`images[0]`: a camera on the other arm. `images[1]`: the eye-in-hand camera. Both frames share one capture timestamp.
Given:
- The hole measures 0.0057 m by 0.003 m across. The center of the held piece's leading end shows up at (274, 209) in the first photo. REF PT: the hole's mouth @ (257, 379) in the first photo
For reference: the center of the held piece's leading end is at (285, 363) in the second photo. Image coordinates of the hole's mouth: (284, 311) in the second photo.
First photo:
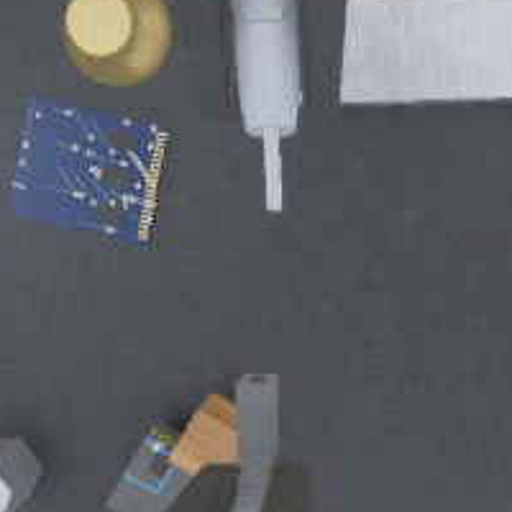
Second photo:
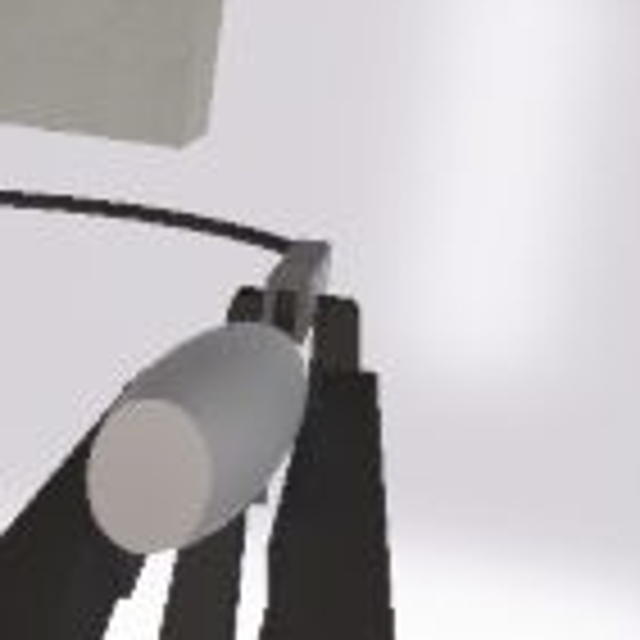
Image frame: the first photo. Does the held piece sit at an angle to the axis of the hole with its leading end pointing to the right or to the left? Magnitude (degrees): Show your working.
Leading end at (274, 209)
30 mm back along its center line: (266, 30)
If it were straight, that would be at (272, 25)
The difference has a component of 6.1 px to the left
At about 6.13 px/mm, that's 6.1 / 6.13 = 1.0 mm
Its tail end leans asin(1.0 / 30) = 2° that way, so its leading end points to the right
So: Right, 2 degrees

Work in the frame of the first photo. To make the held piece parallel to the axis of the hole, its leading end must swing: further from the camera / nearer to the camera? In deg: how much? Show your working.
If it were straight, the held piece would be seen about 91° from end-on
It's seen about 96° from end-on
Its tail end leans 96 - 91 = 5° further from the camera, so its leading end points nearer to the camera
So: Further, 5 degrees

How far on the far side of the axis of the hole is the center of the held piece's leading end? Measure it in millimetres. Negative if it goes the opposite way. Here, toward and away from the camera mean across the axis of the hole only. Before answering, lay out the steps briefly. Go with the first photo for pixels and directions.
The first photo: leading end at (274, 209), hole at (257, 379)
The second photo: leading end at (285, 363), hole at (284, 311)
Let g be the gap along the axis, d the offset away from the first photo's camera, and s the offset to the right in the first photo
s ≈ 3.3 mm
In the first photo it looks 27.9 mm out along the axis: 0.98 g + 0.21 d = 27.9
In the second photo it looks 4.7 mm out along the axis: 0.21 g - 0.81 d - 0.54 s = 4.7
Solving: g = 28.6 mm, d = -0.6 mm
So: -0.6

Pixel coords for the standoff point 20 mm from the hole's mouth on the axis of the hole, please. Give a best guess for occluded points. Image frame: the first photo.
(255, 261)

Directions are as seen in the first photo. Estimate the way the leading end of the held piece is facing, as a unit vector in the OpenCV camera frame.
[0.05, 1.00, -0.01]

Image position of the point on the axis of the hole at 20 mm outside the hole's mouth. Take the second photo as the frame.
(265, 343)

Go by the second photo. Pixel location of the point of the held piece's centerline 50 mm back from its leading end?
(181, 449)

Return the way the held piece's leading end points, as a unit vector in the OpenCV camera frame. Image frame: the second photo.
[0.01, 0.09, 1.00]

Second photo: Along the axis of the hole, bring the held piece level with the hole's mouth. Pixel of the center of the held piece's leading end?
(310, 314)

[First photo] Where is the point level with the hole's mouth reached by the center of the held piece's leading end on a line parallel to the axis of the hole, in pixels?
(276, 379)
